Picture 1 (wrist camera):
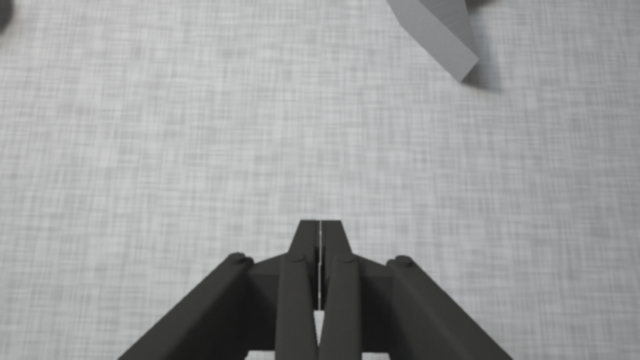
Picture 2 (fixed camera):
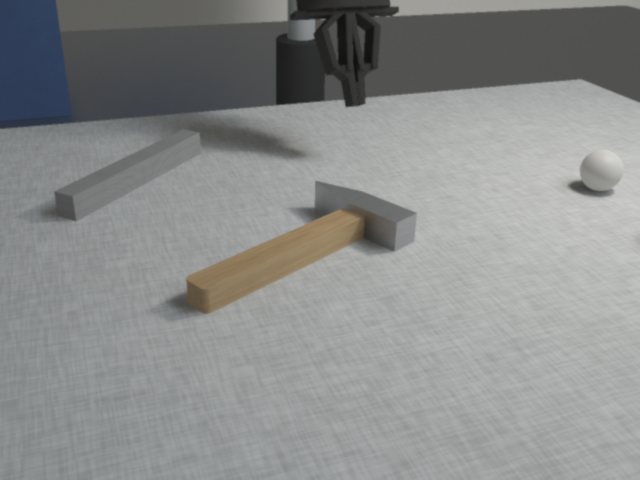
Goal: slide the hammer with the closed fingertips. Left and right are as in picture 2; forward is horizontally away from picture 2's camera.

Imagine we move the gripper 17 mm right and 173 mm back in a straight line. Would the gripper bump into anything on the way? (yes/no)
no
